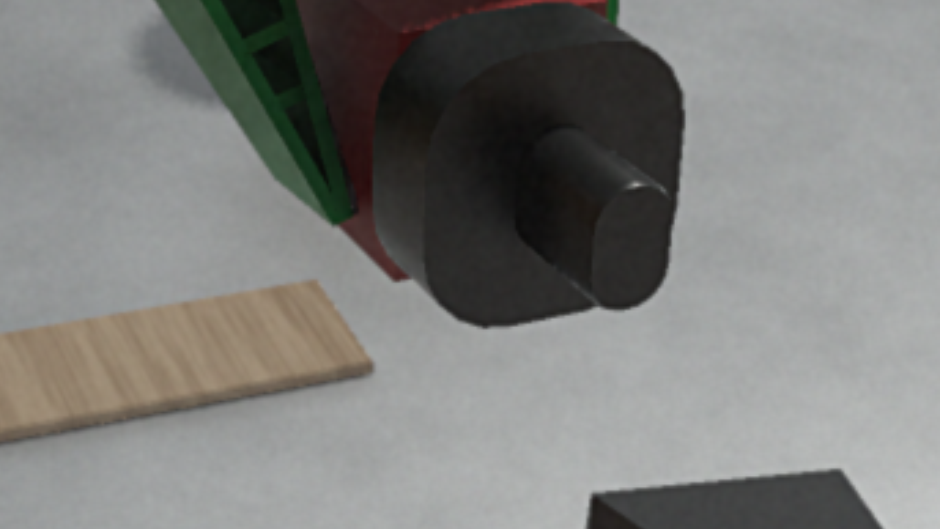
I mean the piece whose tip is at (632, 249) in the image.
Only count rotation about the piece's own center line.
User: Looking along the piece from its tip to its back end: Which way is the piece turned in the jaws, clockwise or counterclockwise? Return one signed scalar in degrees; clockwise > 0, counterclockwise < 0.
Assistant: +16.7
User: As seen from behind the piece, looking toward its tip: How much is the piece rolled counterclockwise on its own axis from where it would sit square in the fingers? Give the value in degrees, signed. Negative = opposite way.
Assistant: +16.7
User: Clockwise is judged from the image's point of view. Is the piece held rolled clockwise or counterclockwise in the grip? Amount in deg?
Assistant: 16.7° clockwise
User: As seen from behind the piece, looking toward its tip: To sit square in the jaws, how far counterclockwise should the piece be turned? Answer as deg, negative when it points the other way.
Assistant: -16.7
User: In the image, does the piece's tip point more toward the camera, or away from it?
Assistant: toward
